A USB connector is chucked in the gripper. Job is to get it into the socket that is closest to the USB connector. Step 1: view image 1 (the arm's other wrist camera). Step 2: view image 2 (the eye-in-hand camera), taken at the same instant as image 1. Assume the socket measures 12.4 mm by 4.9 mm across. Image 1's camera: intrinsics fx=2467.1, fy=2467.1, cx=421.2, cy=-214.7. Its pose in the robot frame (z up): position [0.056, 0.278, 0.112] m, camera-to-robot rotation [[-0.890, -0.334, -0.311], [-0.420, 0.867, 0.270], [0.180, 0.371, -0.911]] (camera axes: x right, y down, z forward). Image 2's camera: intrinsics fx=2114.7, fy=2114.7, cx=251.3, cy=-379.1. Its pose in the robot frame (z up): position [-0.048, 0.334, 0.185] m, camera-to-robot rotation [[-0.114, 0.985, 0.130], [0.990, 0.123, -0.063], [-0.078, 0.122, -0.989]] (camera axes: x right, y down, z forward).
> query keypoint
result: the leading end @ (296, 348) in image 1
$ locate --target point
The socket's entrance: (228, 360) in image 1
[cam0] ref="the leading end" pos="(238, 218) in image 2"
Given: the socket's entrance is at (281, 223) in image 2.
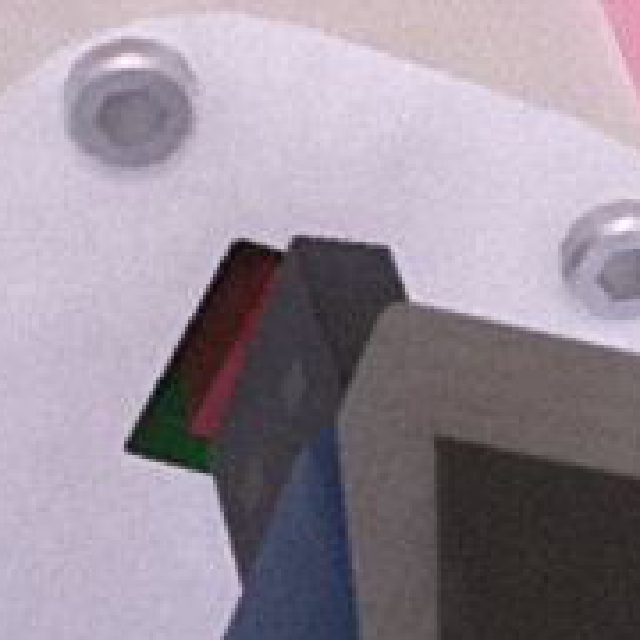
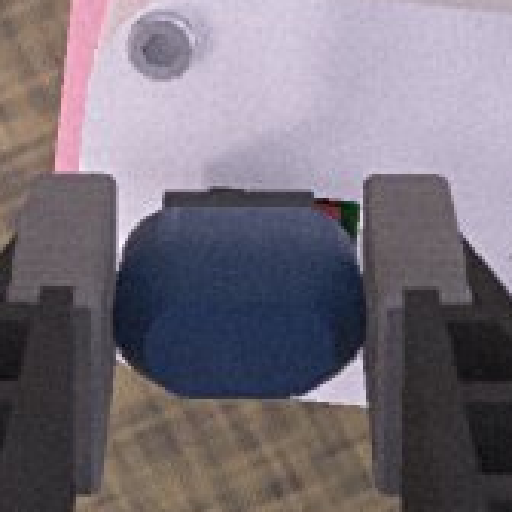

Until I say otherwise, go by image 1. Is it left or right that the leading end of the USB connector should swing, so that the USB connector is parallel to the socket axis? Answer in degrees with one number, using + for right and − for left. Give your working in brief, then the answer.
Leading end at (296, 348)
10 mm back along its center line: (350, 519)
If it were straight, that would be at (321, 514)
The difference has a component of 27.8 px right
At about 25.86 px/mm, that's 27.8 / 25.86 = 1.1 mm
Its tail end leans asin(1.1 / 10) = 6° that way, so its leading end points left
=> 6
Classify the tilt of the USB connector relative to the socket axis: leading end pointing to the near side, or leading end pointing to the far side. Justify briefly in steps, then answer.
If it were straight, the USB connector would be seen about 40° from end-on
It's seen about 43° from end-on
Its tail end leans 43 - 40 = 3° to the far side, so its leading end points to the near side
=> Near side
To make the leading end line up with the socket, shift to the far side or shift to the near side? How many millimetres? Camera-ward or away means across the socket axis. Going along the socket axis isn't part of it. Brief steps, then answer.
Image 1: leading end at (296, 348), socket at (228, 360)
Image 2: leading end at (238, 218), socket at (281, 223)
Let g be the gap along the axis, d the offset away from image 1's camera, and s the offset to the right in image 1
s ≈ 3.0 mm
In image 1 it looks -0.1 mm out along the axis: 0.64 g + 0.77 d - 0.02 s = -0.1
In image 2 it looks -3.4 mm across the axis (right is positive): 0.93 d - 0.36 s = -3.4
Solving: g = 2.9 mm, d = -2.5 mm
=> Far side, 2.5 mm
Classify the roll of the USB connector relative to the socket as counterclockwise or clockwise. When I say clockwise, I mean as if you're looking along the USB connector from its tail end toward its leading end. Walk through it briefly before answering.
Across its leading end, its midline runs from (246, 343) to (345, 353)
Matched to the socket, that would run from (248, 338) to (342, 358)
So it's rolled about 6° counterclockwise
=> Counterclockwise
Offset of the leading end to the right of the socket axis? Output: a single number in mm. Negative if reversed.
3.0
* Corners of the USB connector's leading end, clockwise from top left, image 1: (291, 229), (391, 242), (300, 460), (203, 451)
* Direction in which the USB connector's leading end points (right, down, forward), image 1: [-0.25, -0.47, 0.84]
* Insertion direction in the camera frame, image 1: [-0.14, -0.44, 0.89]
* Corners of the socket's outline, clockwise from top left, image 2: (208, 185), (361, 202), (354, 260), (201, 244)
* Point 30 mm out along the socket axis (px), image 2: (289, 409)
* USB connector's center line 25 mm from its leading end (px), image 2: (239, 327)
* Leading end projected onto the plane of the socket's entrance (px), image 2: (238, 203)
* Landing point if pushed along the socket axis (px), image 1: (289, 305)
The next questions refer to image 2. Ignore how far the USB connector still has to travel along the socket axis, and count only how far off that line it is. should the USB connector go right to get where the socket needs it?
yes
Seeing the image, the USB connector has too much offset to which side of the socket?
The left
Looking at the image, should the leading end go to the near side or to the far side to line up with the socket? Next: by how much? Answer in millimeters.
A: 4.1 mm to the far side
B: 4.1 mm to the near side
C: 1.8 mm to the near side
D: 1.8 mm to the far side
D
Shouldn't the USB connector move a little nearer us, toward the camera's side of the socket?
No
